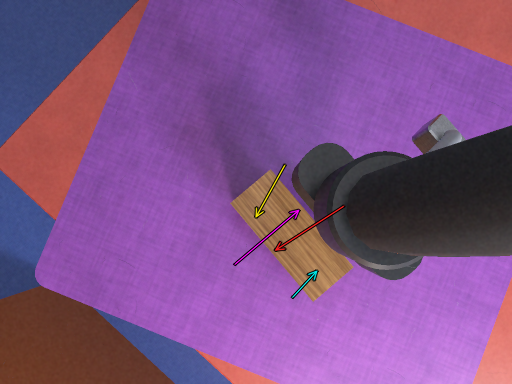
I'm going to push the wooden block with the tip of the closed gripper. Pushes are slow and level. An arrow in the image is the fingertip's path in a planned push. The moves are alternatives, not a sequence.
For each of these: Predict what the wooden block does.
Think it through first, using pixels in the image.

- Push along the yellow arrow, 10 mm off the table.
Center of mass: [288, 233]
Path: [284, 165] to [256, 216]
Looking along the push, its line passes 39 mm right of the center of mass.
Pushing on the right turns it counterclockwise.
Answer: It slides, and turns counterclockwise by about 35° (seen from above).

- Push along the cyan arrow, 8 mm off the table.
Center of mass: [288, 233]
Path: [292, 297] to [316, 271]
Looking along the push, its line passes 54 mm right of the center of mass.
Pushing on the right turns it counterclockwise.
Answer: It slides, and turns counterclockwise by about 20° (seen from above).
